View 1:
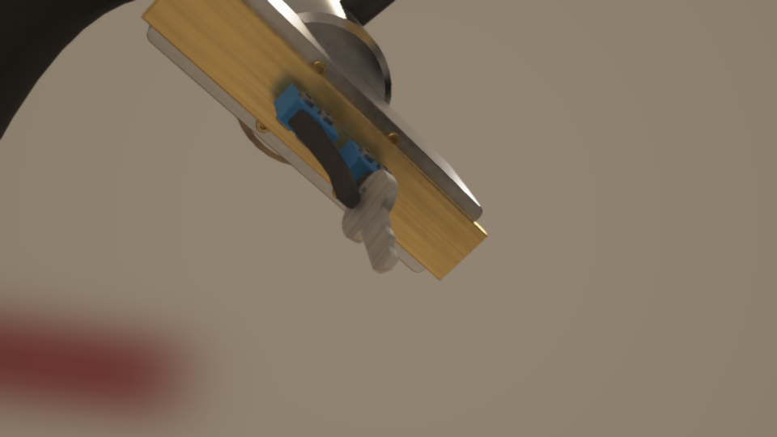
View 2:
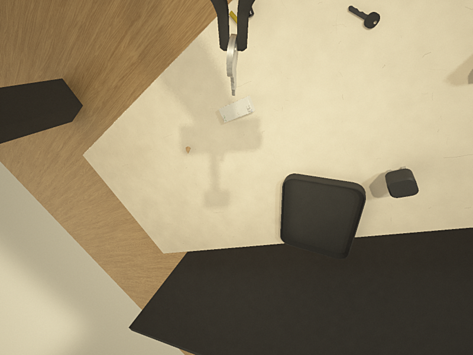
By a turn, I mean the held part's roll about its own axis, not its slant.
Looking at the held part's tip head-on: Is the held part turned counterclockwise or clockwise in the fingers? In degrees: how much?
9.2° counterclockwise
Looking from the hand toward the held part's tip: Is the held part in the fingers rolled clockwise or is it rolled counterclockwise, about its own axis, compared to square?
Clockwise
